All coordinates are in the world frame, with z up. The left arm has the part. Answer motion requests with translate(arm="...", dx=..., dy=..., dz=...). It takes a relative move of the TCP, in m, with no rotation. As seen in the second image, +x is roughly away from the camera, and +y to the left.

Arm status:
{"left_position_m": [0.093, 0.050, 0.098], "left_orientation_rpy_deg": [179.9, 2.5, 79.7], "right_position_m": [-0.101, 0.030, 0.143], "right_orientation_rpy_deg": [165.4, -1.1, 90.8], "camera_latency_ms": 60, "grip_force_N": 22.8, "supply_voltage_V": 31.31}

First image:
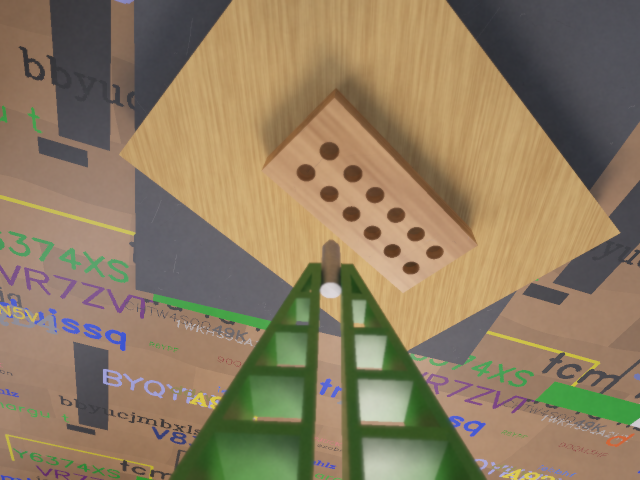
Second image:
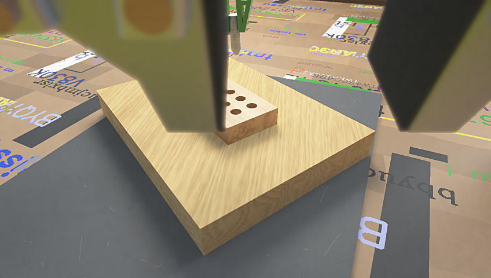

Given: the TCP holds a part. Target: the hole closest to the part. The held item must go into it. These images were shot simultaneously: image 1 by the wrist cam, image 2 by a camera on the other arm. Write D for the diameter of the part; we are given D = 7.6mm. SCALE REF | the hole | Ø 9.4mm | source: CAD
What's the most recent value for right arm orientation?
[165.4, -1.1, 90.8]

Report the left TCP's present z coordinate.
0.098
